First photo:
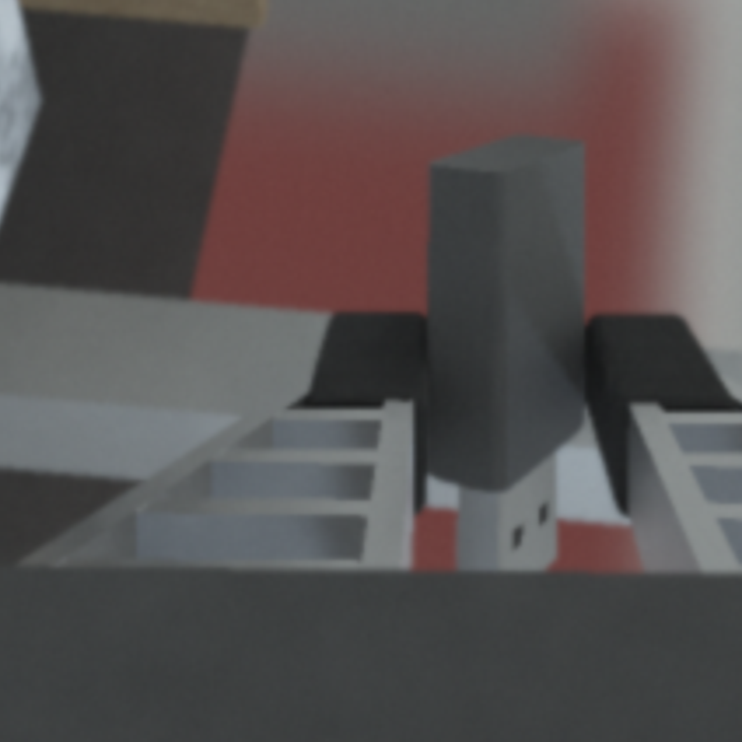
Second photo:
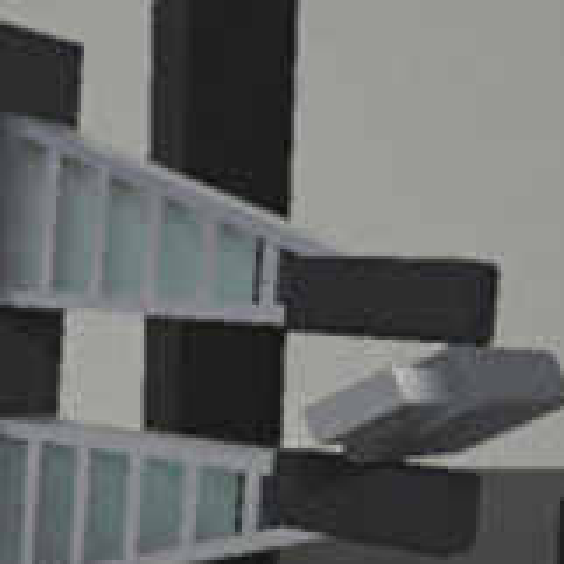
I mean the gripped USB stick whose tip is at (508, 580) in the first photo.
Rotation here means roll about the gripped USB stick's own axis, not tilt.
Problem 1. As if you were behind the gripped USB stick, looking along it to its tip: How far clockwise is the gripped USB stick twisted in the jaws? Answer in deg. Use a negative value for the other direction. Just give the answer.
30
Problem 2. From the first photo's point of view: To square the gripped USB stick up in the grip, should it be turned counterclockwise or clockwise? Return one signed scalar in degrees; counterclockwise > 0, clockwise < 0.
30
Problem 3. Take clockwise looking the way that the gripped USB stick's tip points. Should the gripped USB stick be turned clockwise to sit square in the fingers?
No
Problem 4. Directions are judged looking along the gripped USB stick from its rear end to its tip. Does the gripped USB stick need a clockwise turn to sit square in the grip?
No
